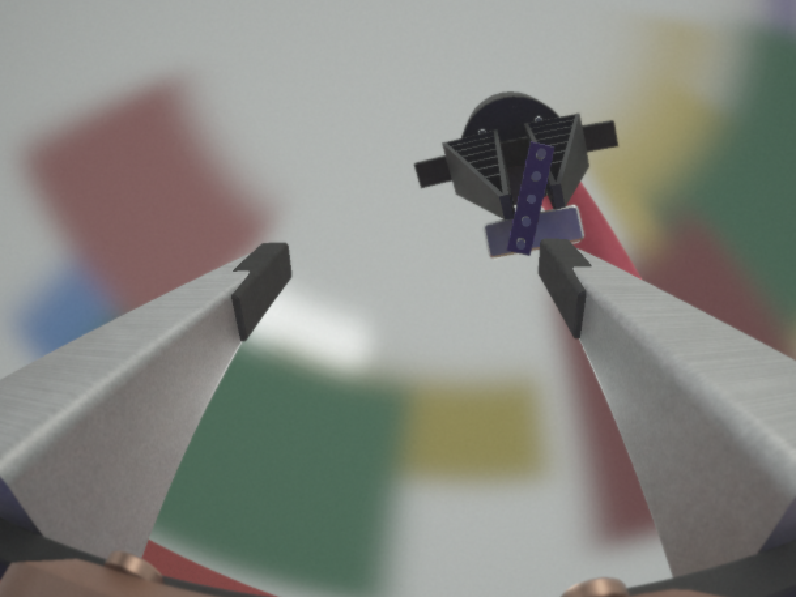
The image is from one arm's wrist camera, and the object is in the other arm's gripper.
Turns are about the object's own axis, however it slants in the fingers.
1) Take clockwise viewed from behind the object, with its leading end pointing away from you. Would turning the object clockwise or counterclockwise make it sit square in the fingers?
Clockwise
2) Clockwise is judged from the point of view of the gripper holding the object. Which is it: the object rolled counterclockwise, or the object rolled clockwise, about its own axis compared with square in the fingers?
Counterclockwise
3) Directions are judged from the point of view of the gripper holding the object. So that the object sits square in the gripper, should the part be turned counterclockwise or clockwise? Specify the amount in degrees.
Clockwise, 25°
